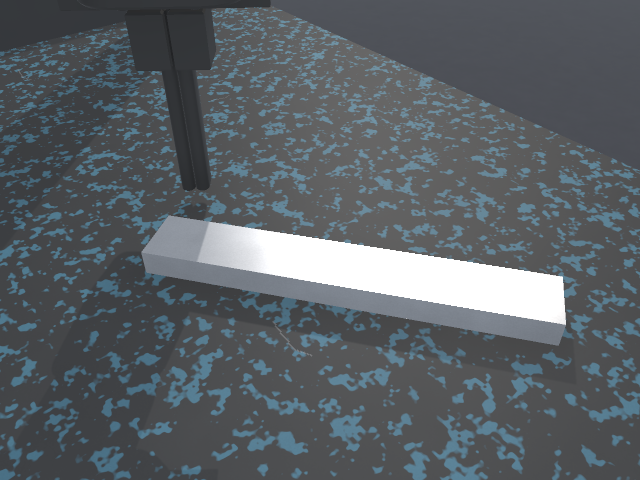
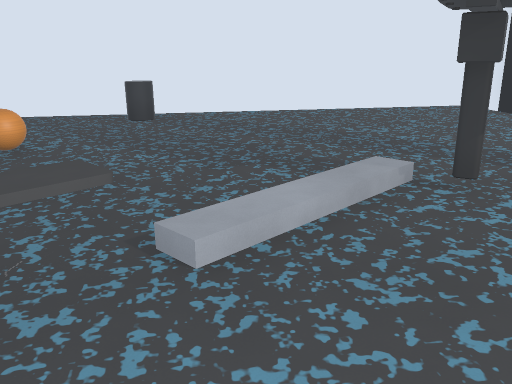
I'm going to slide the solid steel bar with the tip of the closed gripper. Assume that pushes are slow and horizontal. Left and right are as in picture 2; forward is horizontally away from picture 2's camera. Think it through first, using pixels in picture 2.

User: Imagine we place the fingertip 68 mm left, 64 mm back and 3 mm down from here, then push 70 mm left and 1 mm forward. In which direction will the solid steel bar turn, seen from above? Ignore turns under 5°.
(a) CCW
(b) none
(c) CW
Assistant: Center of mass: [310, 196]
Path: [395, 210] to [272, 210]
Looking along the push, its line passes 27 mm left of the center of mass.
Pushing on the left turns it clockwise.
Answer: c
